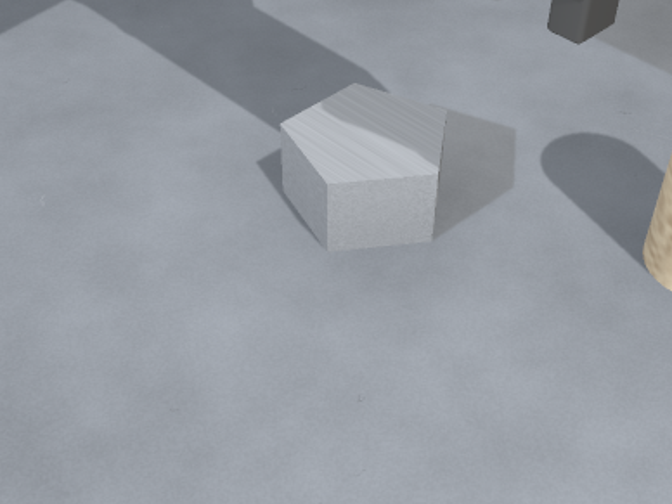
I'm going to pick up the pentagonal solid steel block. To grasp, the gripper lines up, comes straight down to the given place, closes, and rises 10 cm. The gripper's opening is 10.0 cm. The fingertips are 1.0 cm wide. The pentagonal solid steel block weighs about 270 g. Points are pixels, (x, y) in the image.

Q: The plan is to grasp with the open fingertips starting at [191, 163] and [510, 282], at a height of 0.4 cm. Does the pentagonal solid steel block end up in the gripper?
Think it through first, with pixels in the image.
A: Way in: clear.
The fingers overlap it by 2.0 cm from their tips.
They meet a corner or a slope.
That's too steep for friction to hold.
Answer: No.
